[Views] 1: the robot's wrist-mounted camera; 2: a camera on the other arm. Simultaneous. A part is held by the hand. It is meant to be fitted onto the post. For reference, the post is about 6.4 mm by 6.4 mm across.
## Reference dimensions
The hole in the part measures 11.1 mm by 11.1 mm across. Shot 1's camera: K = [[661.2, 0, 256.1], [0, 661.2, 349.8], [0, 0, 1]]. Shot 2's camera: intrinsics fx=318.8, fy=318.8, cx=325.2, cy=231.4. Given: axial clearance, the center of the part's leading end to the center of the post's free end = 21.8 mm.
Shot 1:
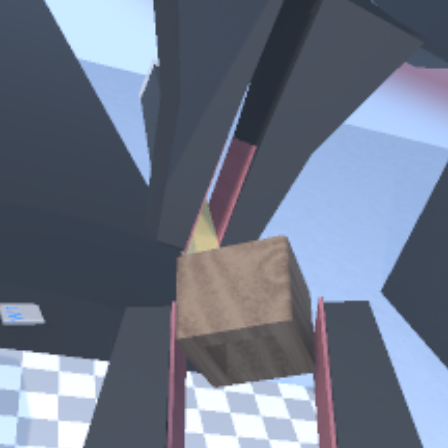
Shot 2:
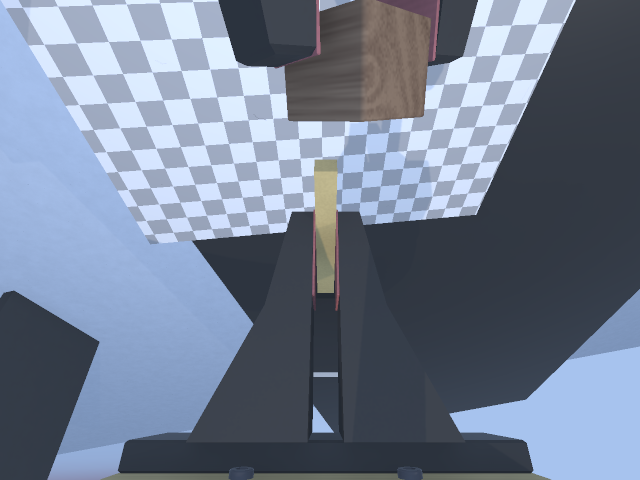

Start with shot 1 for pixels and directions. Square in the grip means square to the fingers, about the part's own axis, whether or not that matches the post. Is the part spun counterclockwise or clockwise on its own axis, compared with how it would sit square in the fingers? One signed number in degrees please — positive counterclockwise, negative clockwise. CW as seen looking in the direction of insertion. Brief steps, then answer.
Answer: Across its leading end, its midline runs from [195, 285] to [299, 265]
Square in the fingers, that would run from [192, 277] to [300, 274]
So it's rolled about 16° counterclockwise
Answer: 16

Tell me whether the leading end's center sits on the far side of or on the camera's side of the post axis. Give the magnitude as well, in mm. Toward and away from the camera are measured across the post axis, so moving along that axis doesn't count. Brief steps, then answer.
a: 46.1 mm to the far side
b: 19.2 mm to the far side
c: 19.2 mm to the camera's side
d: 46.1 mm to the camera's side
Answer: Shot 1: leading end at [246, 275], post at [210, 296]
Shot 2: leading end at [355, 119], post at [325, 165]
Let g be the gap along the axis, d the offset away from shot 1's camera, and s the offset to the right in shot 1
s ≈ 7.6 mm
In shot 1 it looks -2.2 mm out along the axis: 0.61 g + 0.79 d - 0.03 s = -2.2
In shot 2 it looks 8.4 mm out along the axis: 0.86 g + 0.41 d - 0.31 s = 8.4
Solving: g = 21.7 mm, d = -19.2 mm
Answer: c

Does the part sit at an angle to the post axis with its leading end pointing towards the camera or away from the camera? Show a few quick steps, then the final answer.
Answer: If it were straight, the part would be seen about 37° from end-on
It's seen about 56° from end-on
Its tail end leans 56 - 37 = 19° away from the camera, so its leading end points towards the camera
Answer: Towards

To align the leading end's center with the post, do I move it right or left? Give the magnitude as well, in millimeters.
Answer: Left, 7.6 mm

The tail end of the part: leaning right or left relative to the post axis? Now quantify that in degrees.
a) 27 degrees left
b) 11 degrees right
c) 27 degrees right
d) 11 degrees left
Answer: d
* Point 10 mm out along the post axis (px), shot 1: [217, 326]
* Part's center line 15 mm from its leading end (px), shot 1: [249, 354]
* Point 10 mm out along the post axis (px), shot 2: [325, 131]
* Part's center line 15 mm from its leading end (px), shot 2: [356, 25]
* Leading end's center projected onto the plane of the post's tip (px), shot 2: [349, 210]
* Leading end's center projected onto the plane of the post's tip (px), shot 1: [227, 210]
